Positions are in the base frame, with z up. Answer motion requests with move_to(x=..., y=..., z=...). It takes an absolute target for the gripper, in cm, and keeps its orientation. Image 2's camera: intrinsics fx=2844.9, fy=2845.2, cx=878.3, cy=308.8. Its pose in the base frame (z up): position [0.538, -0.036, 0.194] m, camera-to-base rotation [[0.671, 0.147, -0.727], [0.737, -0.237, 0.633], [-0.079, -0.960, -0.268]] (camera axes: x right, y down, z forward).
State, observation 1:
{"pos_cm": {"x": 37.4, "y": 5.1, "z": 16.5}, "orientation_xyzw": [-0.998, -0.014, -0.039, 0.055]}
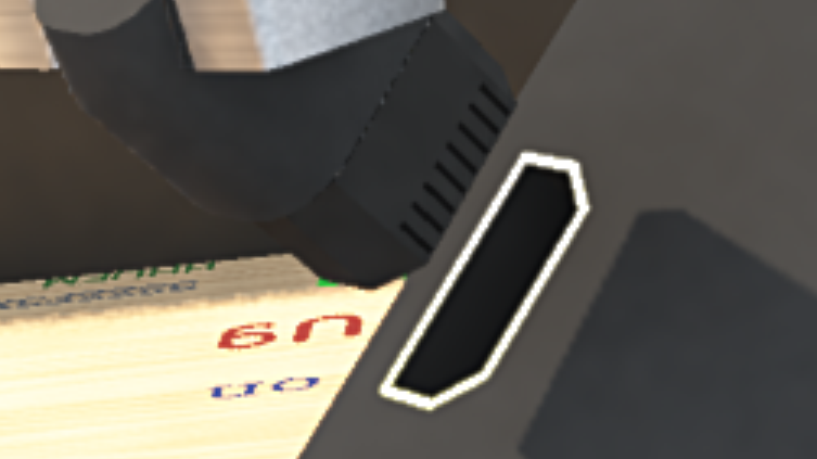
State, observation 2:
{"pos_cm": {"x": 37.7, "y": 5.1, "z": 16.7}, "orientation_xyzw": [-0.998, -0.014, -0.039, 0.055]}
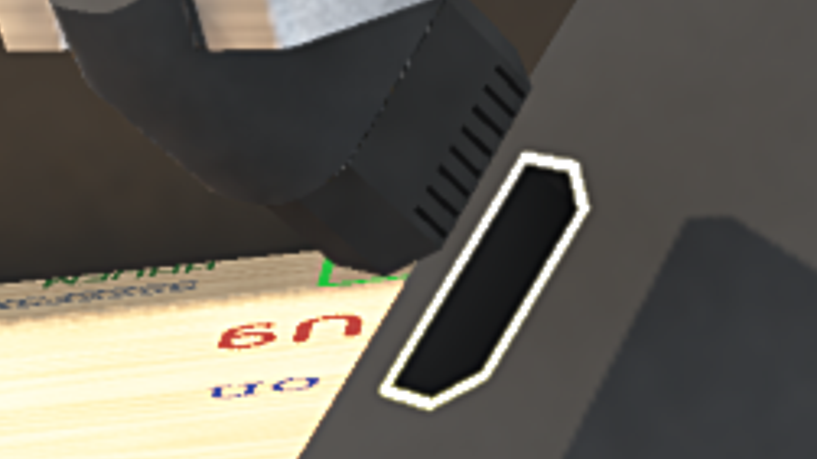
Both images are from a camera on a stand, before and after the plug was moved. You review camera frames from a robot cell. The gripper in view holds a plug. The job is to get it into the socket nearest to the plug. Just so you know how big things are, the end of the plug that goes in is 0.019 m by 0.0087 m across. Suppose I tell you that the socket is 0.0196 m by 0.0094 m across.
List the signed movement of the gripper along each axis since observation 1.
{"x": 0.3, "y": 0.0, "z": 0.2}
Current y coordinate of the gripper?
5.1
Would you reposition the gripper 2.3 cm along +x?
move_to(x=40.0, y=5.1, z=16.7)
